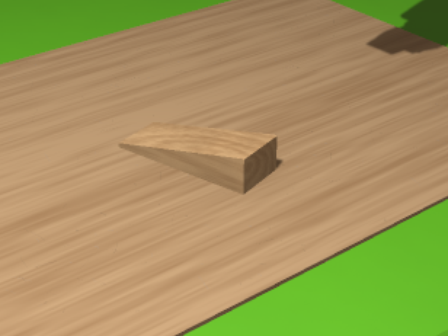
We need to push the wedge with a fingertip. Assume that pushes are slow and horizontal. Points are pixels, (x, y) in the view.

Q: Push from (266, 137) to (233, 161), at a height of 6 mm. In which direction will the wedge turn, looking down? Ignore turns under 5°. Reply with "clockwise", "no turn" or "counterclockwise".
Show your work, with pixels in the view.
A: In the view, it goes mostly left.
The center of mass is at (211, 152).
The push's line passes below the center of mass.
Pushing left, below the center of mass, turns it clockwise.
Answer: clockwise
